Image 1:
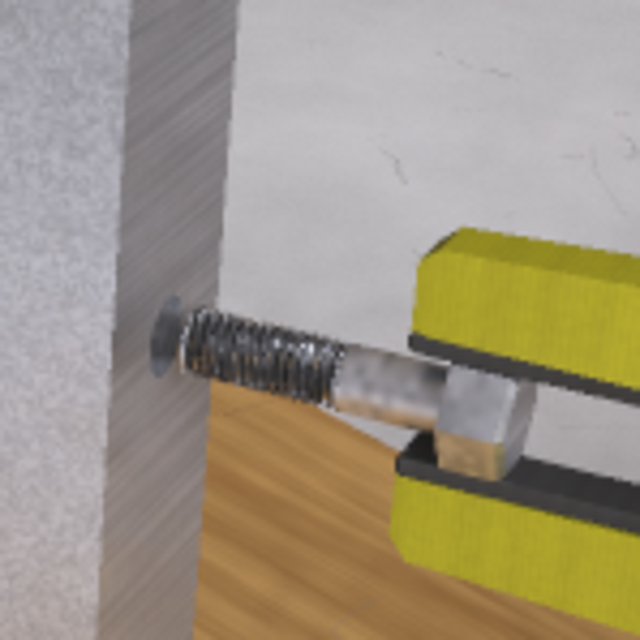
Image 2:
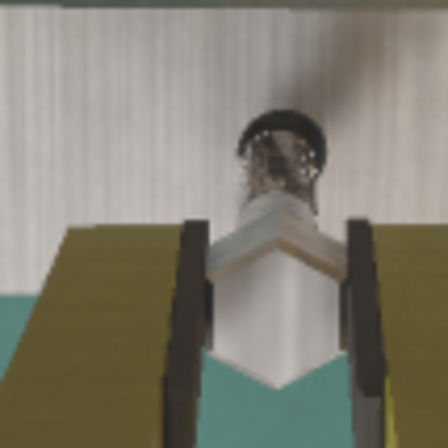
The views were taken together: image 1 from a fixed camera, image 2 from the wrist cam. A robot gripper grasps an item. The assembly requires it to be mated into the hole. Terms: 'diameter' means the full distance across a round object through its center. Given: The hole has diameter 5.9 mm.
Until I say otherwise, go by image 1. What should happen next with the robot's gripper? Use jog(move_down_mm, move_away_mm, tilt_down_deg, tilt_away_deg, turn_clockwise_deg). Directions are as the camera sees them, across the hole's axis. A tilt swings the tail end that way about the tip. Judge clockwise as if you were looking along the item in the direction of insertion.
jog(0.3, 0.3, 0, 0, 0)
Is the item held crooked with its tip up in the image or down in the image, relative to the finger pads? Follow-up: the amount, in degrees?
0 degrees
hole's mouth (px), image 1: (166, 336)
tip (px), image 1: (192, 339)
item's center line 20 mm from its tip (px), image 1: (464, 406)
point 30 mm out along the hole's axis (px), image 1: (576, 435)
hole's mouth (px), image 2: (282, 152)
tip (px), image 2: (277, 164)
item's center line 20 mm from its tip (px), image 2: (276, 287)
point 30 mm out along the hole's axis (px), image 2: (281, 344)
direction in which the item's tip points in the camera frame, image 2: [-0.12, -0.26, 0.96]
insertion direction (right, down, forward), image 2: [-0.11, -0.26, 0.96]
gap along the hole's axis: 2 mm
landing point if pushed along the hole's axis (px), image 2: (277, 154)
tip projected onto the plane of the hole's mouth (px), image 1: (165, 332)
